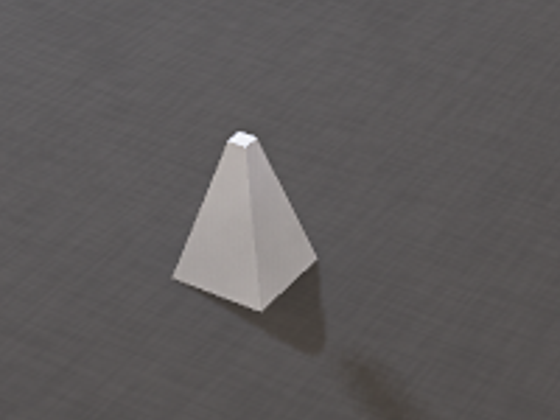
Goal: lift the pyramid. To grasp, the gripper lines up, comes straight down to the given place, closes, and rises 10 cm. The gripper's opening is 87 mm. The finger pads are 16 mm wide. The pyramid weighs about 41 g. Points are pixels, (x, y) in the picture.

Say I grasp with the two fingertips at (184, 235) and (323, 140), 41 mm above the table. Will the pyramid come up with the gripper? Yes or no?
Yes
